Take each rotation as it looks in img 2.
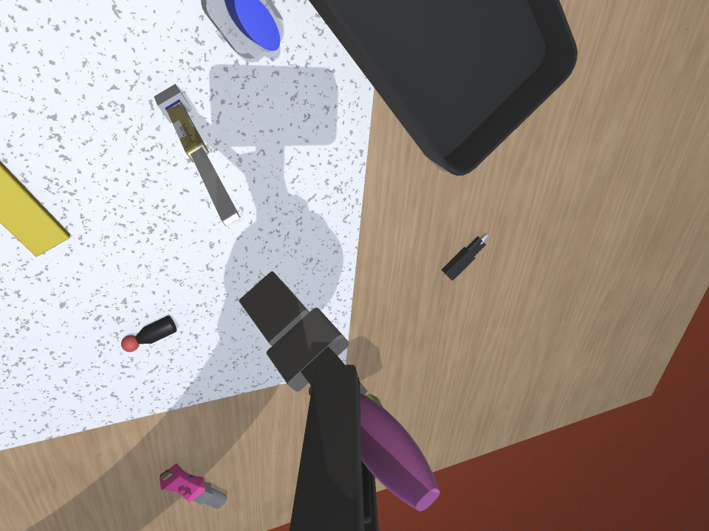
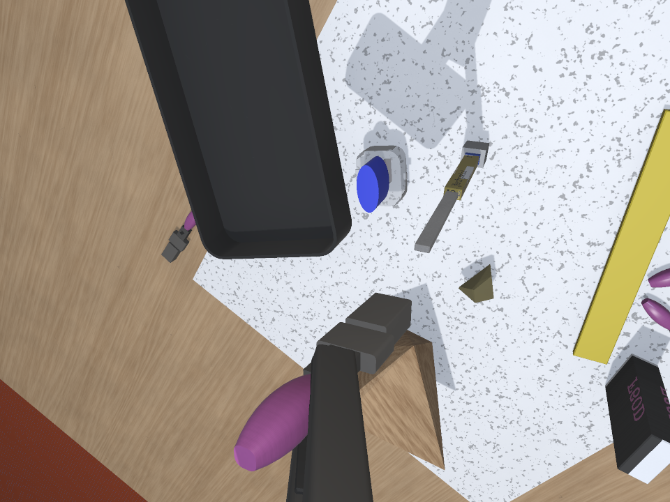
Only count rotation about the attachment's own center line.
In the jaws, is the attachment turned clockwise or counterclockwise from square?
Counterclockwise
